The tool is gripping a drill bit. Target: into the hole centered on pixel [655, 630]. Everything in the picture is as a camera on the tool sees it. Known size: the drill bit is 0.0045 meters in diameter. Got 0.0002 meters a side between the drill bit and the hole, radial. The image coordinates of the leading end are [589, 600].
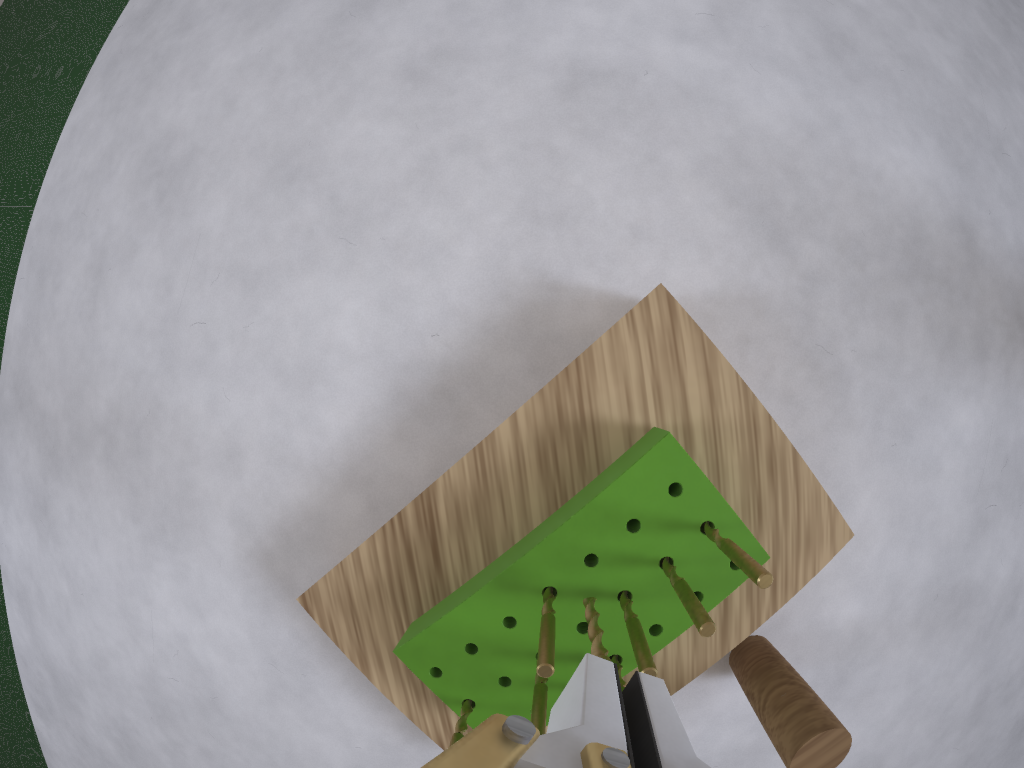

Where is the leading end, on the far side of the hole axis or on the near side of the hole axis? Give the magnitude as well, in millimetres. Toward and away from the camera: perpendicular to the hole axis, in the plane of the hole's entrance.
26.4 mm to the near side

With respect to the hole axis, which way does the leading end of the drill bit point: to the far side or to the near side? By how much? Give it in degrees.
1.0° to the near side

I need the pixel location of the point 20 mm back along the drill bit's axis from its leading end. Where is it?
[595, 628]

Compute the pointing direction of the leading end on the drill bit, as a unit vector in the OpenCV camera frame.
[0.07, 0.01, 1.00]

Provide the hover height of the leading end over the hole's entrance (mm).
14.5

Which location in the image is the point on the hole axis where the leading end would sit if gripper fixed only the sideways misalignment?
[663, 649]

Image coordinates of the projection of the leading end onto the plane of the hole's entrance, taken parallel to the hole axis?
[587, 583]

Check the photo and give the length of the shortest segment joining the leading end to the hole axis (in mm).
32.2
